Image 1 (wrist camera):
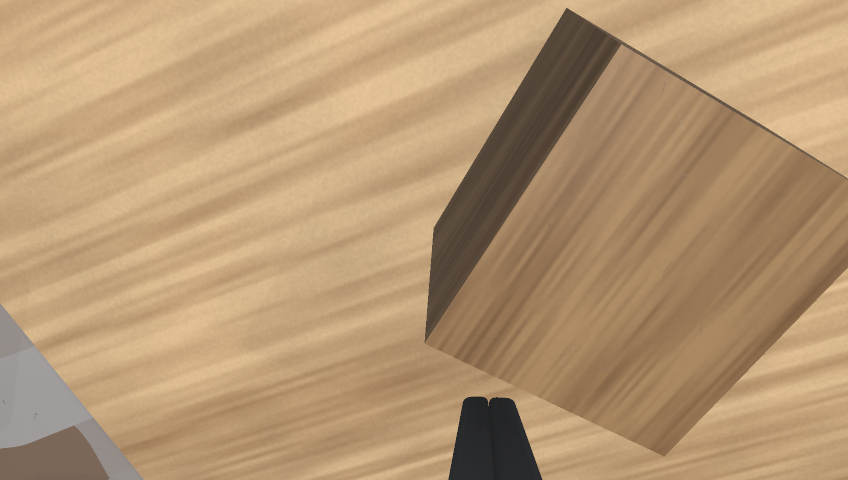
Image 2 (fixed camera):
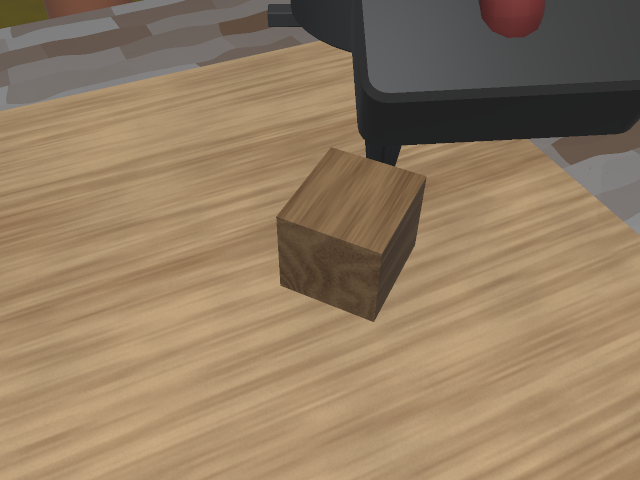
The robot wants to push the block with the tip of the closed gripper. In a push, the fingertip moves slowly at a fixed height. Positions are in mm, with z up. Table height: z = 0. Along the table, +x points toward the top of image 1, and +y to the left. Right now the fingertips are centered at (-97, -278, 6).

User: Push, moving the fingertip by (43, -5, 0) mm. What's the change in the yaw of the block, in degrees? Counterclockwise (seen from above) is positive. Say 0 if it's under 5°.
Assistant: -10
